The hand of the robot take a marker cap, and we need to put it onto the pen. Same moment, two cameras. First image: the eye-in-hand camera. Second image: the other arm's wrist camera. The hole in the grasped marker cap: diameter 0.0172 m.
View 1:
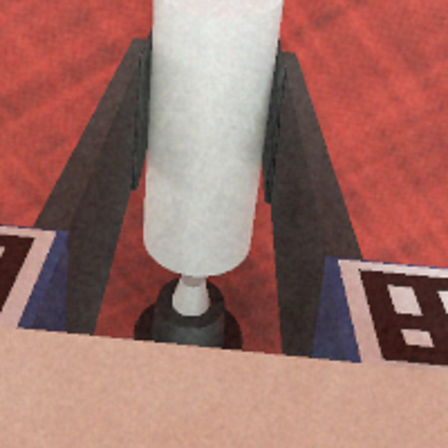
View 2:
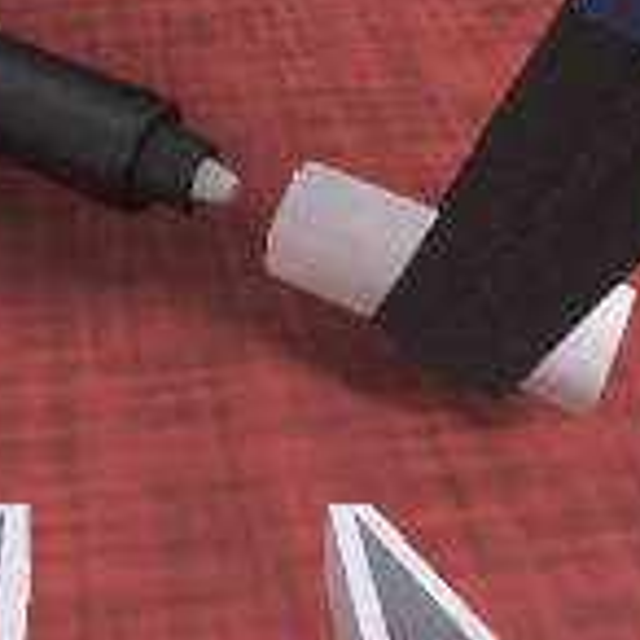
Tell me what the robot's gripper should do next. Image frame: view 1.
It's lined up and straight, so push it straight on.
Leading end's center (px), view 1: (196, 237)
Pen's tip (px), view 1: (192, 278)
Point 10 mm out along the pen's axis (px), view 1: (195, 242)
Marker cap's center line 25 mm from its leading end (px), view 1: (206, 136)
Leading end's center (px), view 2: (291, 216)
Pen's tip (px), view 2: (234, 192)
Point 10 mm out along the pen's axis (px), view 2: (284, 213)
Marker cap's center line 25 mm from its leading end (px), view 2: (427, 274)
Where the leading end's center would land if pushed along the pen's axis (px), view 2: (233, 192)
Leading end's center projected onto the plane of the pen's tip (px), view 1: (193, 278)
